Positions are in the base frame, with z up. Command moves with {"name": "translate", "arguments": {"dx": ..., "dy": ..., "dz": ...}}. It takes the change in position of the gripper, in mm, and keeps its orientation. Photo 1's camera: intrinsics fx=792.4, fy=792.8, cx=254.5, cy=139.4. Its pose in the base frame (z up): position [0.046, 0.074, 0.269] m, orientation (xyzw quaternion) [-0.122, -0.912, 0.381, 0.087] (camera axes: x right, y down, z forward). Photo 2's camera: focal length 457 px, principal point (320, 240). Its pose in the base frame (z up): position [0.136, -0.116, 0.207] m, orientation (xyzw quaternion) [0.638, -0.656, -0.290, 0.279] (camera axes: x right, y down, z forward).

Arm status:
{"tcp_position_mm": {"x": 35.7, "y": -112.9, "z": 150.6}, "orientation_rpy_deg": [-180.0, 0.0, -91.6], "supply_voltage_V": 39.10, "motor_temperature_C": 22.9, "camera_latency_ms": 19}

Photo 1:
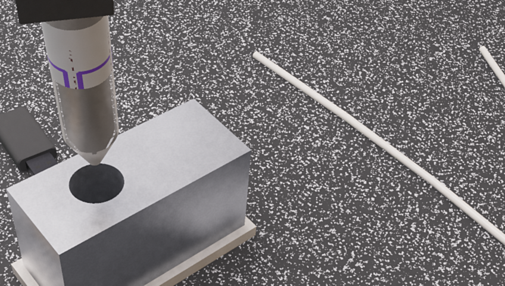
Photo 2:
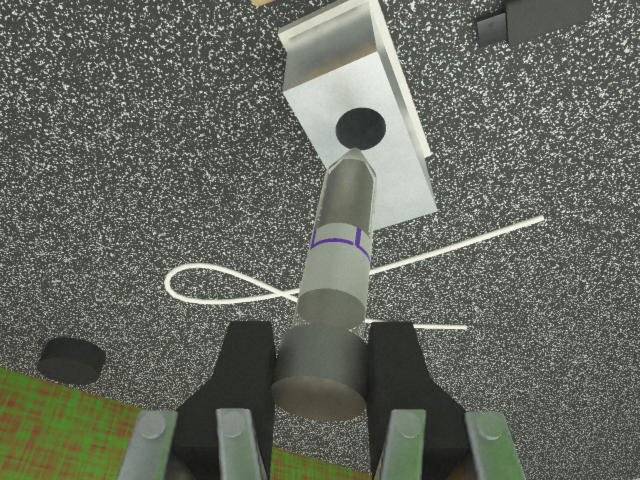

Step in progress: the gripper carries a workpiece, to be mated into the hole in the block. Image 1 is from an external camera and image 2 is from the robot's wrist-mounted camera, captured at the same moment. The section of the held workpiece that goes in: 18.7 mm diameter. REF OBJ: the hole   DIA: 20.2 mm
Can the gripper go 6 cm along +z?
{"name": "translate", "arguments": {"dx": 0.0, "dy": 0.0, "dz": 60.0}}

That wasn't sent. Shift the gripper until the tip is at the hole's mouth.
{"name": "translate", "arguments": {"dx": 0.0, "dy": -2.9, "dz": -14.9}}
